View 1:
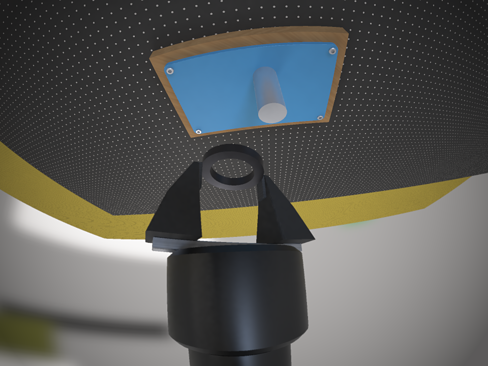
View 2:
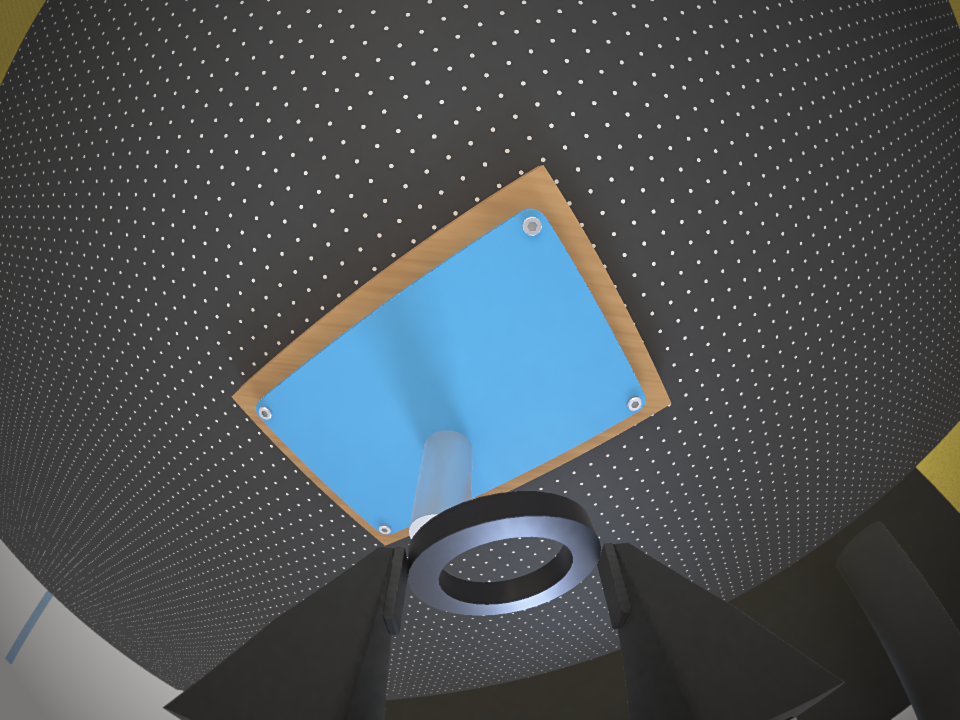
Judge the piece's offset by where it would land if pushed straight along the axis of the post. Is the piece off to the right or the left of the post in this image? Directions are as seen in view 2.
The right
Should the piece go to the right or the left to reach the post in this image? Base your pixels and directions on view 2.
The left
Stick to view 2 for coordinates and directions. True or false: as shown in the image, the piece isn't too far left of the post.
True
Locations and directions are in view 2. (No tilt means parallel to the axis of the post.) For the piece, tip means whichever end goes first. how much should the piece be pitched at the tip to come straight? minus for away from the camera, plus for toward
-5°
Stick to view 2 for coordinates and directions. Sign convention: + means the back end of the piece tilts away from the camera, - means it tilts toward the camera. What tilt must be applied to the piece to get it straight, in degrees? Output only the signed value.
-5
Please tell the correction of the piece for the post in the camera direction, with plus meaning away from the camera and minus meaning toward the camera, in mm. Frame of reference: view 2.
+29.8 mm
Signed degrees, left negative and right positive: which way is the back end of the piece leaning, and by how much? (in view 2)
+8°
